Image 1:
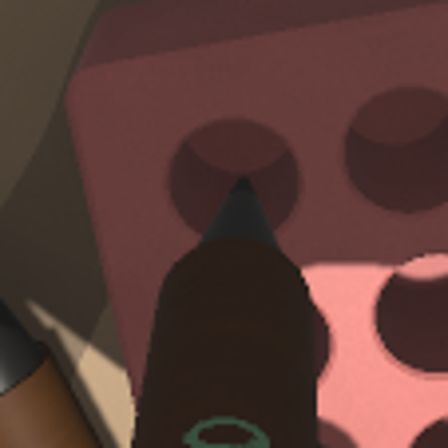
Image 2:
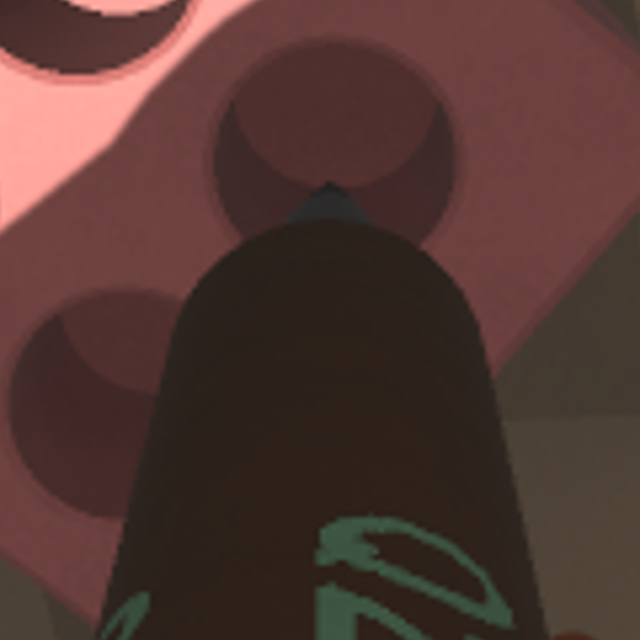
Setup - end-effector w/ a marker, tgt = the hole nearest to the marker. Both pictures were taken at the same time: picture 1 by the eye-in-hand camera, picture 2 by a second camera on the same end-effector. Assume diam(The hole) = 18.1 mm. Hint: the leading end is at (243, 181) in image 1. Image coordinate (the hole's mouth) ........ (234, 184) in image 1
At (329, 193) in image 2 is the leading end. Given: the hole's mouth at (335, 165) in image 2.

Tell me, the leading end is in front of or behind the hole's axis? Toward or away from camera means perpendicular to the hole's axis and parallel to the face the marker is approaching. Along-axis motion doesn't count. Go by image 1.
in front
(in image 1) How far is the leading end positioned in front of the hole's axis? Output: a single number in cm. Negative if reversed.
0.12
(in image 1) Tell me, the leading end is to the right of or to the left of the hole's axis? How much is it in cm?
0.13 cm right
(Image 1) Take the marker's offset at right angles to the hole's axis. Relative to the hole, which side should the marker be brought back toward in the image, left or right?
Left
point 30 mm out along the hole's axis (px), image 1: (226, 273)
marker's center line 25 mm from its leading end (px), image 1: (238, 254)
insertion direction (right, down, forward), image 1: [0.00, -0.22, 0.98]
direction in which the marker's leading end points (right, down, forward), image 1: [0.00, -0.22, 0.98]
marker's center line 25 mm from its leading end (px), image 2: (328, 291)
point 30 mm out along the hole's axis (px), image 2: (334, 278)
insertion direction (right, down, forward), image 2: [-0.02, -0.15, 0.99]
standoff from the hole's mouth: 0.18 cm
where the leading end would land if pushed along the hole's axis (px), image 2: (330, 187)
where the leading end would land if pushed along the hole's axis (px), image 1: (244, 177)
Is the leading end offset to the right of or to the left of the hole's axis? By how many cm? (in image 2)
0.04 cm left
